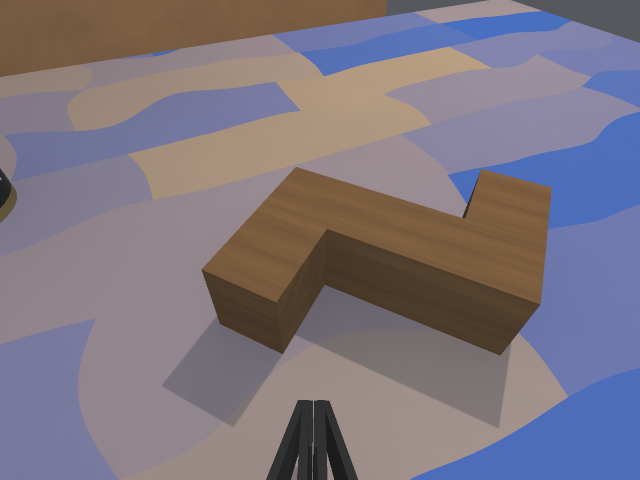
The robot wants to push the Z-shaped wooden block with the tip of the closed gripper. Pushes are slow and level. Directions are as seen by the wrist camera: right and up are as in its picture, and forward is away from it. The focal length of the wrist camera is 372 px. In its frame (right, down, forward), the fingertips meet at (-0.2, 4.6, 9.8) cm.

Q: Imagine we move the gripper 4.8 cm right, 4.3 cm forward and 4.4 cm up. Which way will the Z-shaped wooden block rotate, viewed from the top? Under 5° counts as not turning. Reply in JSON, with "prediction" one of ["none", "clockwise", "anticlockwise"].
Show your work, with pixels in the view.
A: The push goes from (313, 416) to (441, 246).
In the view, it goes mostly up.
The center of mass is at (390, 253). Projected to the push's height, it's at (389, 259).
The push's line passes right of the center of mass.
Pushing up, right of the center of mass, turns it counterclockwise.
Answer: {"prediction": "anticlockwise"}
